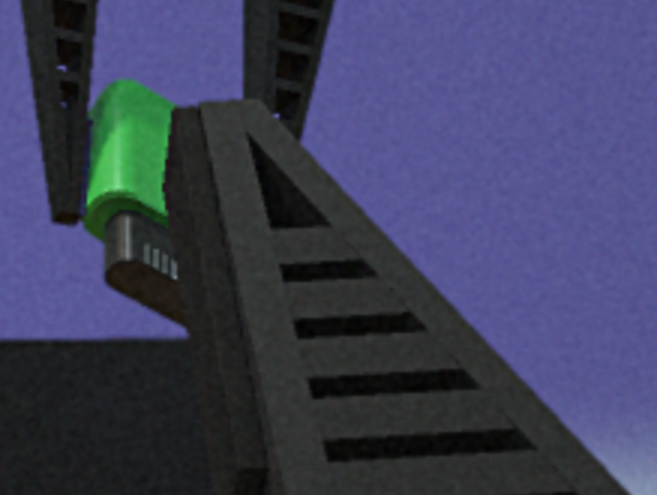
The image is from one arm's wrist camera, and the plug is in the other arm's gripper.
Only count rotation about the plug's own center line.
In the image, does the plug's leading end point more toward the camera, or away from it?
Toward
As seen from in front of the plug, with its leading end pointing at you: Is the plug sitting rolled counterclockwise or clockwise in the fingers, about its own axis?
Clockwise
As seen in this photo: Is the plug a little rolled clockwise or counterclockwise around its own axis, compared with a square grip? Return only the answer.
Clockwise
